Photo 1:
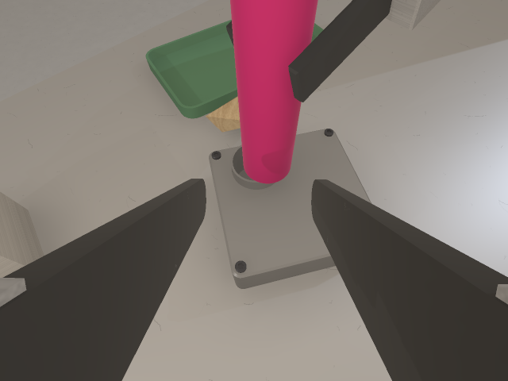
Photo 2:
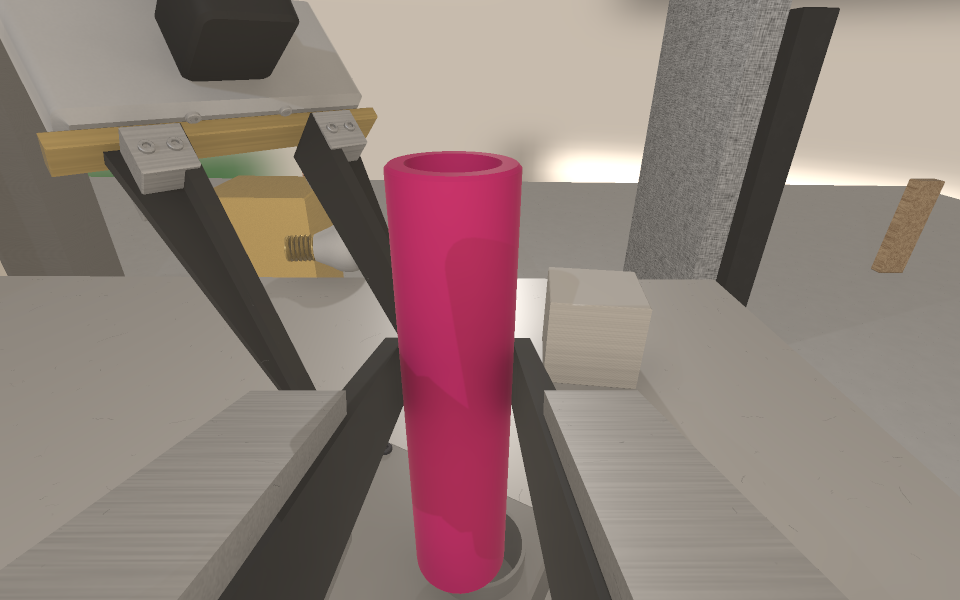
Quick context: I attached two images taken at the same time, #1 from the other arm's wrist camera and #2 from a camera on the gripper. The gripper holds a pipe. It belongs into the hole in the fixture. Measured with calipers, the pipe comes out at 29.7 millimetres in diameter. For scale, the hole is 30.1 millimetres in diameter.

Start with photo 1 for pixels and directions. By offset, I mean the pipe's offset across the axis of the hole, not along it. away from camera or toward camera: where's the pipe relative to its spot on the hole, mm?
toward camera, 2.3 mm
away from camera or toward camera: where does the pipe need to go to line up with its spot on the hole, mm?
away from camera, 2.3 mm
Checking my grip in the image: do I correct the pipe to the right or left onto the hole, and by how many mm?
Left, 6.7 mm
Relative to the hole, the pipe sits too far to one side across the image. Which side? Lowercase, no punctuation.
right
